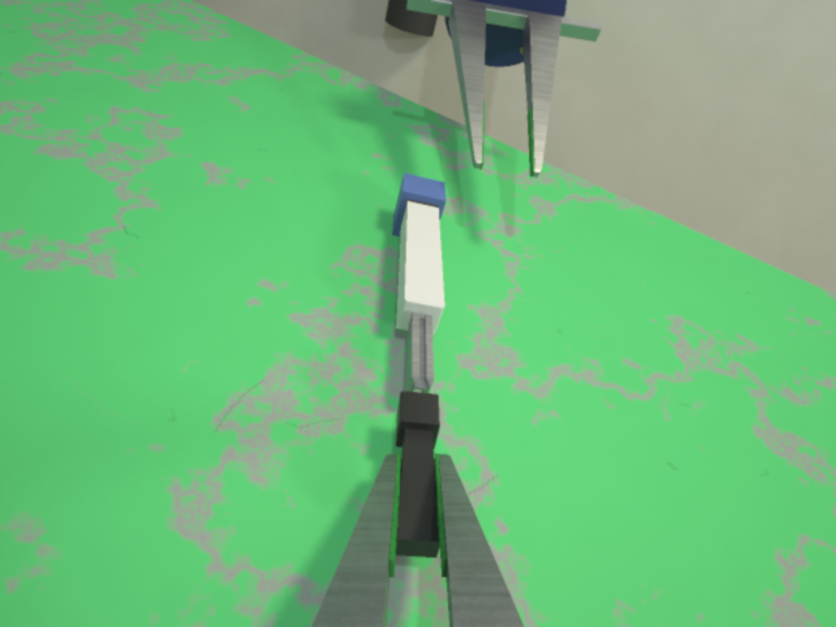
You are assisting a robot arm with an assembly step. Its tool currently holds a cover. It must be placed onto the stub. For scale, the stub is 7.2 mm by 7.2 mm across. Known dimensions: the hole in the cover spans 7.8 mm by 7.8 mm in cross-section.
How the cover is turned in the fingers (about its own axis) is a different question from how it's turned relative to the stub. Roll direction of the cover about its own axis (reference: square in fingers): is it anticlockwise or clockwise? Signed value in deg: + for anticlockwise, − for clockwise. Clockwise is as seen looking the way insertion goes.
-8
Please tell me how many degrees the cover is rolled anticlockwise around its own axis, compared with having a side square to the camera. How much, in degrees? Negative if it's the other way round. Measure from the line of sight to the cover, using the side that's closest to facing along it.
-8
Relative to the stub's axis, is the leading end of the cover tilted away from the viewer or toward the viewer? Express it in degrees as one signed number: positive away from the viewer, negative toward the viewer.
2
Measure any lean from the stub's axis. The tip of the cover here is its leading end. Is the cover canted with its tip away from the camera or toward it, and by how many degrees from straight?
Tip away from the camera, 2°
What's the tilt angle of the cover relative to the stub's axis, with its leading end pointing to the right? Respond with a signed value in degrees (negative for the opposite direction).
0
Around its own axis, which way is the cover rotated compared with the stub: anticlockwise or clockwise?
anticlockwise
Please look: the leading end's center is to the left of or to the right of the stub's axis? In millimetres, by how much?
left, 0.9 mm
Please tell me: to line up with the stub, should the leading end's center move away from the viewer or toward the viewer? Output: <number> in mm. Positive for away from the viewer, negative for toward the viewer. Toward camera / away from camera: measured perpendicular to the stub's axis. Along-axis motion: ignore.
0.8
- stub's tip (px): (420, 388)
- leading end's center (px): (417, 404)
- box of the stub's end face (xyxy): [410, 383, 430, 394]
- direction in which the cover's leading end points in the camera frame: [0.00, -0.62, 0.79]
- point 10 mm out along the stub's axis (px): (420, 414)
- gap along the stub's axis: 7.0 mm
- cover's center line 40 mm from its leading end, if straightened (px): (417, 533)
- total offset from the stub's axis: 1.2 mm
